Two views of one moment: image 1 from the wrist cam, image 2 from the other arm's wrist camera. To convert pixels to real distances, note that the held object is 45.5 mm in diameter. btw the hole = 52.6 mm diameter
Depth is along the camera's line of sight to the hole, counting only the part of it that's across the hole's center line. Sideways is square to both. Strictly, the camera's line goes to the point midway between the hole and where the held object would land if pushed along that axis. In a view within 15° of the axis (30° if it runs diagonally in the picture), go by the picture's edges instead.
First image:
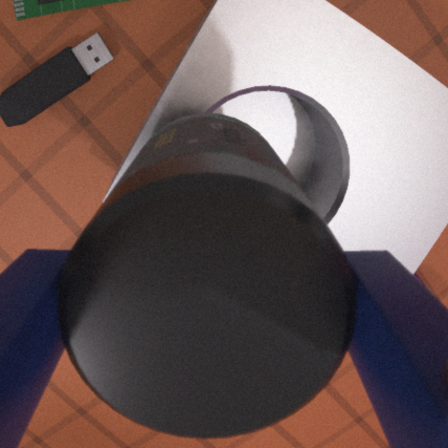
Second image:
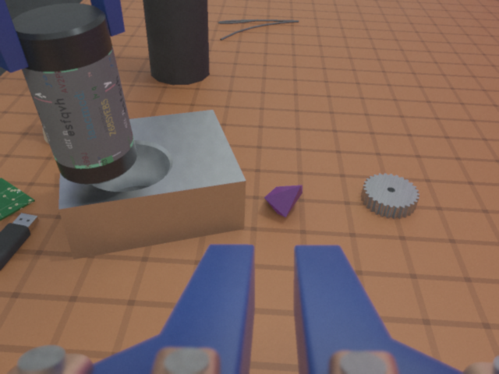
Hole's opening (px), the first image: x=267, y=173
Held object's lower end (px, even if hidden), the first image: x=207, y=188
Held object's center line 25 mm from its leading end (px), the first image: x=207, y=211
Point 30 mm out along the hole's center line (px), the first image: x=285, y=200
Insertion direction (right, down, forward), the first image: [-0.01, -0.27, 0.96]
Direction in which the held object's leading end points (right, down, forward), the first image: [0.05, -0.23, 0.97]
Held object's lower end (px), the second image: x=99, y=162
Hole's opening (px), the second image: x=128, y=164
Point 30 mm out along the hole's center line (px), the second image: x=121, y=123
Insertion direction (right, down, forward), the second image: [-0.03, 0.78, 0.62]
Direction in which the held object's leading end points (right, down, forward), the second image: [0.03, 0.77, 0.64]
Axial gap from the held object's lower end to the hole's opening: 1.17 cm
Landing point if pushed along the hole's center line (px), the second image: x=102, y=178
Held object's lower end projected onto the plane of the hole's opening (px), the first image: x=205, y=178
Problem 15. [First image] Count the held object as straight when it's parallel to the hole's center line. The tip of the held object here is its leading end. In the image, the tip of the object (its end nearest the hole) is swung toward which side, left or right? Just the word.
right
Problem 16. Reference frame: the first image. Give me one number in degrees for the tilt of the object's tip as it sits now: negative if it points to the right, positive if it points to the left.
-2°
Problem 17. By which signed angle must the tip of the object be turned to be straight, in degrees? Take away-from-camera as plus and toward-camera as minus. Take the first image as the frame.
-3°
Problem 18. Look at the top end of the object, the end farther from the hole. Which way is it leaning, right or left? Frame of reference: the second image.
Left
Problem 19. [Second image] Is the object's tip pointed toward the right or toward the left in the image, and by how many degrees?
Toward the right, 4°
